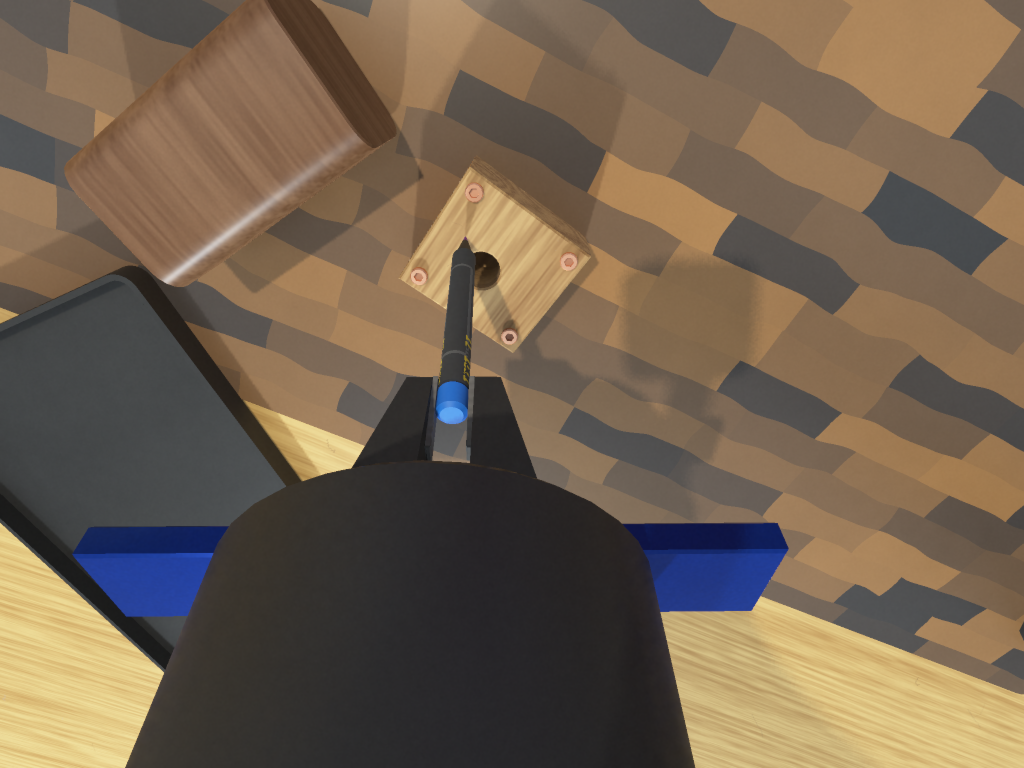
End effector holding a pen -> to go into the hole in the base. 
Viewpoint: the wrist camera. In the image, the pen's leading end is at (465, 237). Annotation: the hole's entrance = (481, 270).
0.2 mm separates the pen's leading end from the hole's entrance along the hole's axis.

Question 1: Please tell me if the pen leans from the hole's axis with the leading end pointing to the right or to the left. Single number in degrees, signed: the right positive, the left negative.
-7
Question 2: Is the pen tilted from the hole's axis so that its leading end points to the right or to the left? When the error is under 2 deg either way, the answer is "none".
left
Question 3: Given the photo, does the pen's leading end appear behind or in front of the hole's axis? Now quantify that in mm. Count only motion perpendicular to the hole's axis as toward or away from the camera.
9 mm in front
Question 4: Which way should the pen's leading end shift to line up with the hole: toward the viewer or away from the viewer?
away
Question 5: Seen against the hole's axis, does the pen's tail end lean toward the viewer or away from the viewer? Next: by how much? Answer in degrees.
10 deg away
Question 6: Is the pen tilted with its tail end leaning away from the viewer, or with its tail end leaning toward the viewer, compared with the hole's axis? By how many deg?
10 deg away
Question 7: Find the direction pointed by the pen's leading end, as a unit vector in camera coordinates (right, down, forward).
[-0.01, -0.66, 0.75]
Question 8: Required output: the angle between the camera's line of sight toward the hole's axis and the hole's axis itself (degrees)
19
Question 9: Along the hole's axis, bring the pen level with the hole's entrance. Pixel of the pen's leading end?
(465, 237)
